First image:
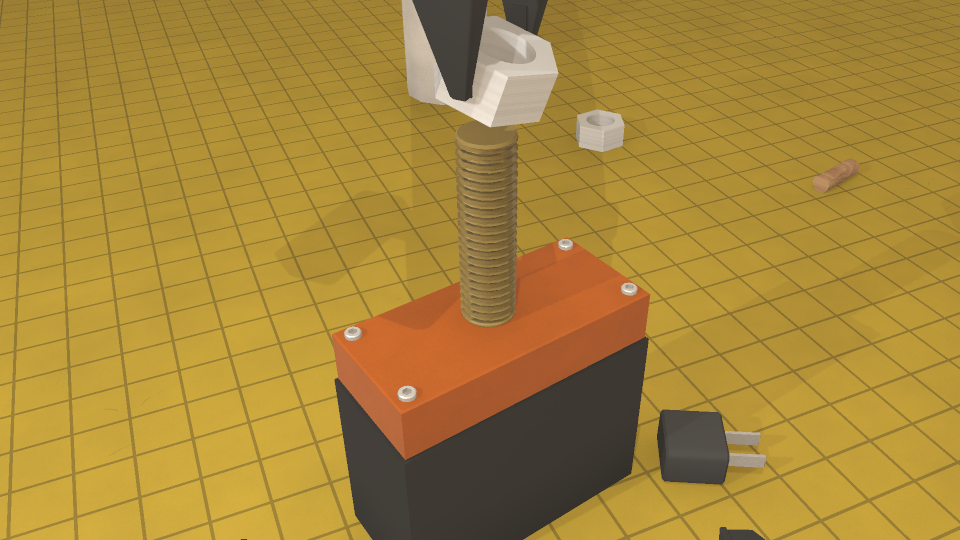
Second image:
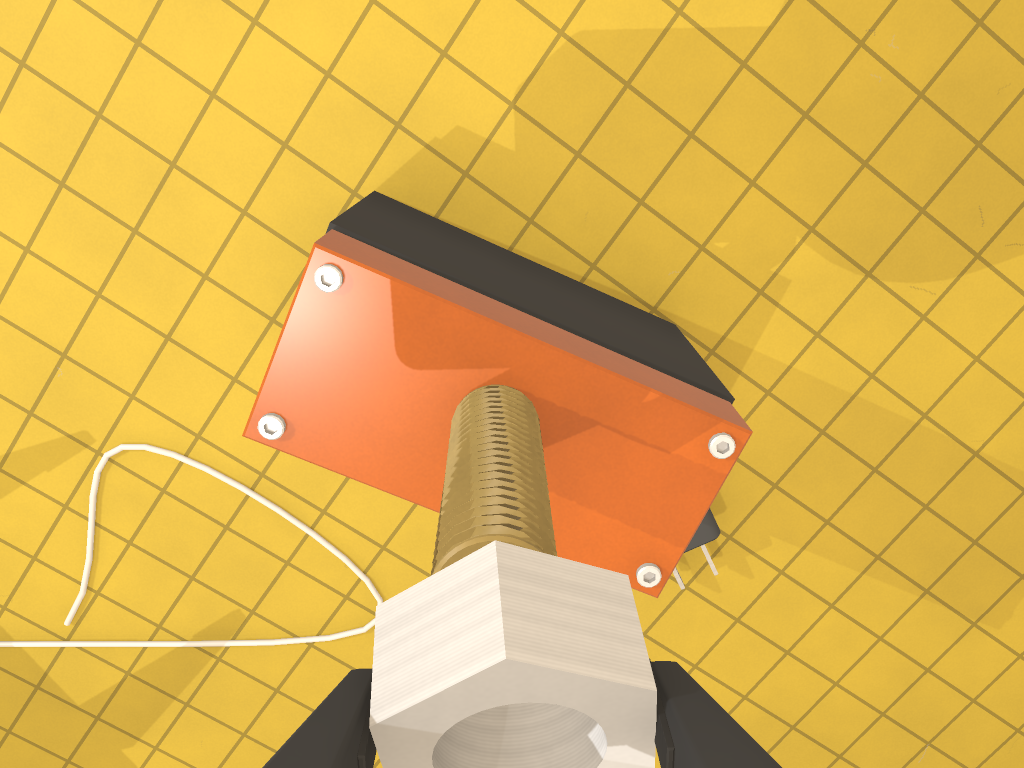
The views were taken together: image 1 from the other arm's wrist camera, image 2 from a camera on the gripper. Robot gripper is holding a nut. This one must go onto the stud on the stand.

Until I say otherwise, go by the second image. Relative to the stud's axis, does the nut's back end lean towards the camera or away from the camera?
Away

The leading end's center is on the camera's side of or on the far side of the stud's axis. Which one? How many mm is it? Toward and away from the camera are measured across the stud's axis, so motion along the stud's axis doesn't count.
Camera's side, 1 mm

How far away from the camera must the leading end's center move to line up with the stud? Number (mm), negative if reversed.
+1

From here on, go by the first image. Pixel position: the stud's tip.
(486, 131)

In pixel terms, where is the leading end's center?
(485, 94)

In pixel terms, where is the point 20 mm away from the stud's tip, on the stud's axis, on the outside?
(485, 70)

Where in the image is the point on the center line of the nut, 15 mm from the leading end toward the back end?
(500, 50)

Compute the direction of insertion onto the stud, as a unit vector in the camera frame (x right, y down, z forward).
[0.01, 0.82, 0.57]

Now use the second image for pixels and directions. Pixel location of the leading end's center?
(508, 634)

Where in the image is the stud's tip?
(495, 595)

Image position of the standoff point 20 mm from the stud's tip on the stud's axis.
(494, 684)

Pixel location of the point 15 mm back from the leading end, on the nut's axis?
(518, 738)

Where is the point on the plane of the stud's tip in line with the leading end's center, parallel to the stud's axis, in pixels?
(507, 588)

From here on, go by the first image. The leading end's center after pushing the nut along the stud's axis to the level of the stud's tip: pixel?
(485, 128)

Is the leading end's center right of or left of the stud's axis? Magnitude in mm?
0 mm

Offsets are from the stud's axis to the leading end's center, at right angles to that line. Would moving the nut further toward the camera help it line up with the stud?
Yes

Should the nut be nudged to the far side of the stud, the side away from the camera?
No

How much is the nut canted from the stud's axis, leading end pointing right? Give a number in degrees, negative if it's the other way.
-17.4

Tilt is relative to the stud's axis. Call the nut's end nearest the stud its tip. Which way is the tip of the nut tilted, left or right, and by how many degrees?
Left, 17.4 degrees
